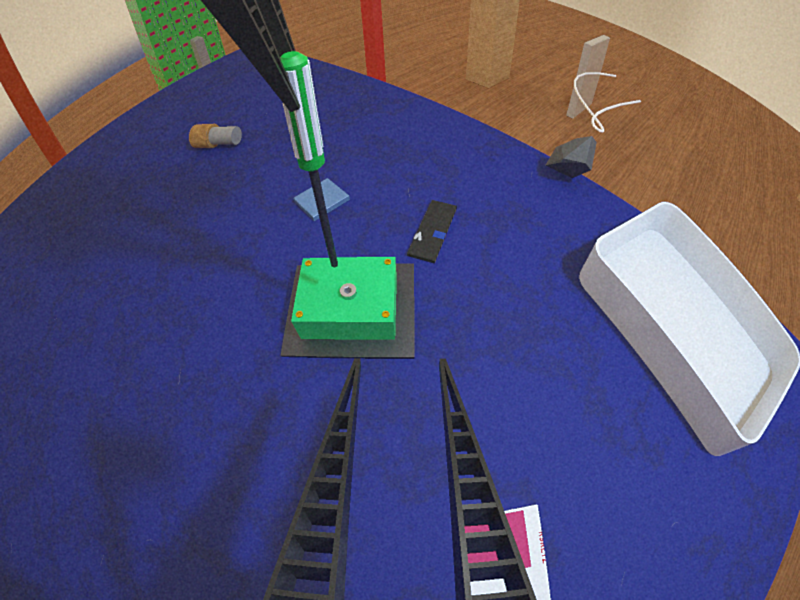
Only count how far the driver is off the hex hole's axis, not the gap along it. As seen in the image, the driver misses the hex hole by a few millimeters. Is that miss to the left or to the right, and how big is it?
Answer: To the left, 4.3 mm
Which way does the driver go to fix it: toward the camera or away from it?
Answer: Toward the camera, 2.0 mm.
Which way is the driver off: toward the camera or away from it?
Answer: Away from the camera, 2.0 mm.
